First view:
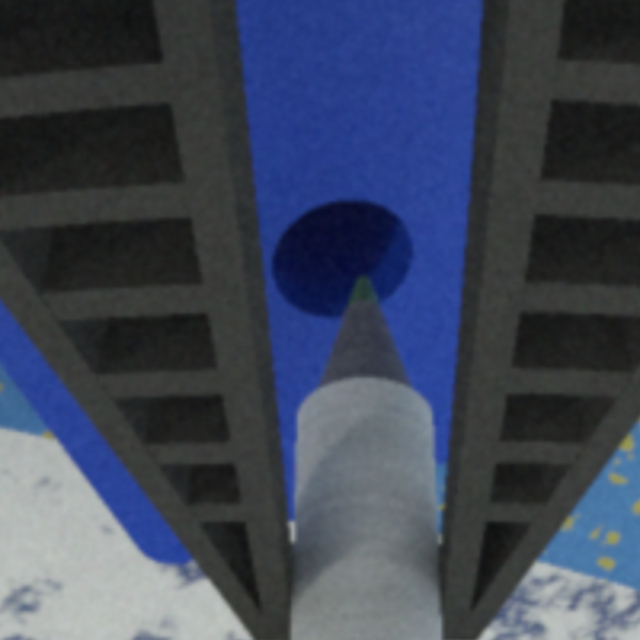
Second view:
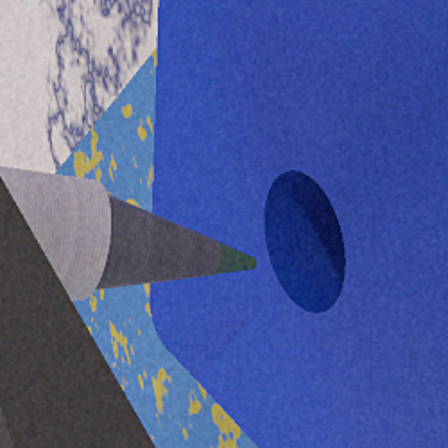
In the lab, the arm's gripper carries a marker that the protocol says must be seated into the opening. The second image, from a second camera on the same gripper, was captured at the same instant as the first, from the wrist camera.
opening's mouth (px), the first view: (342,260)
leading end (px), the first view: (363,281)
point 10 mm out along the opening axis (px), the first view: (361,306)
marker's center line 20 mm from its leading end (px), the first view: (365,413)
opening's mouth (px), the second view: (302,241)
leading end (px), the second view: (253,263)
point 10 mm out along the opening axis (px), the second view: (225,254)
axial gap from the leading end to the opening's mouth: 6.7 mm
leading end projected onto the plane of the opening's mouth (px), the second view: (305,254)
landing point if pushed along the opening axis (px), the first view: (350,251)
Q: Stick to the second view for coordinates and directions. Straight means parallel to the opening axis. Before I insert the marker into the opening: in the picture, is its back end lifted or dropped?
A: Lifted
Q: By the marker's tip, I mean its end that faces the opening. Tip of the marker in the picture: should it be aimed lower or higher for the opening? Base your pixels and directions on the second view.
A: higher
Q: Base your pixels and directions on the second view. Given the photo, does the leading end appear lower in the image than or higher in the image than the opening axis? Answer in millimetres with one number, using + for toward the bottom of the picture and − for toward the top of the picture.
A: +1.6
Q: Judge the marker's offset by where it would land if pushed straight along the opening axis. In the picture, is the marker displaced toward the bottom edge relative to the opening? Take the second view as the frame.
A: Yes
